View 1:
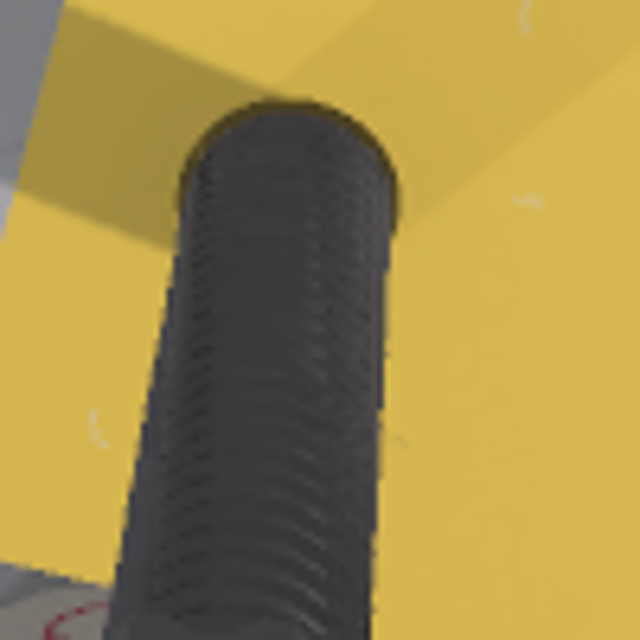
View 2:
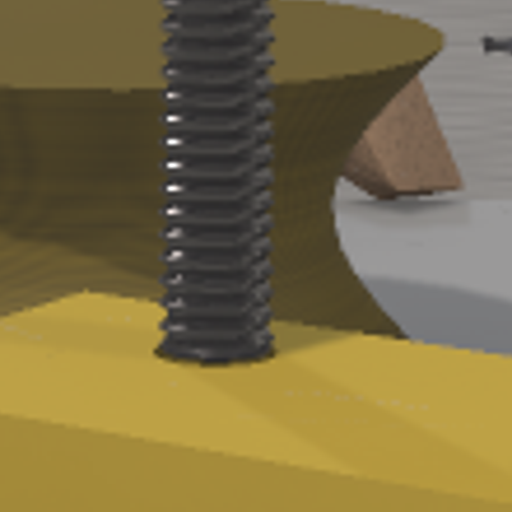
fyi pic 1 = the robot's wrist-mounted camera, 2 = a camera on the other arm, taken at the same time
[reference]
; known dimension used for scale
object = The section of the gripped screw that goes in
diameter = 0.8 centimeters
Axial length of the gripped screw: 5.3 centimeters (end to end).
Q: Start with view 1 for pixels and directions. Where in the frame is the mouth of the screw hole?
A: x=288, y=201

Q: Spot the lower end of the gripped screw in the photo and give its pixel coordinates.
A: x=289, y=201

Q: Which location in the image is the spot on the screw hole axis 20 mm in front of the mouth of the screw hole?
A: x=260, y=444

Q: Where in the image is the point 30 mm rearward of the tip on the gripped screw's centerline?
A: x=242, y=597

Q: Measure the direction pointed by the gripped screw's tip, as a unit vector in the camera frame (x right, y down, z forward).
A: [-0.04, -0.35, 0.94]

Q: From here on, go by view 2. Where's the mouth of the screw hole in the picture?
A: x=215, y=351

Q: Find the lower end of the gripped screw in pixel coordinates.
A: x=216, y=349

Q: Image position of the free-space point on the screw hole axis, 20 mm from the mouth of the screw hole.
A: x=216, y=61

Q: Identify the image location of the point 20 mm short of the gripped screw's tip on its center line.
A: x=217, y=59

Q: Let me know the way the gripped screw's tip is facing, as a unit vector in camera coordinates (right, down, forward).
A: [-0.02, 0.97, 0.26]

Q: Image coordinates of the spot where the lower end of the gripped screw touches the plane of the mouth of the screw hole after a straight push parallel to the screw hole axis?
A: x=216, y=351

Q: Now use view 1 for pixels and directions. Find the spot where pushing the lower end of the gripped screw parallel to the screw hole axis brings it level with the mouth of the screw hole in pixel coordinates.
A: x=289, y=200

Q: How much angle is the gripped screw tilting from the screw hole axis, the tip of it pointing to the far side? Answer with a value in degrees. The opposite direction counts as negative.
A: 0.0
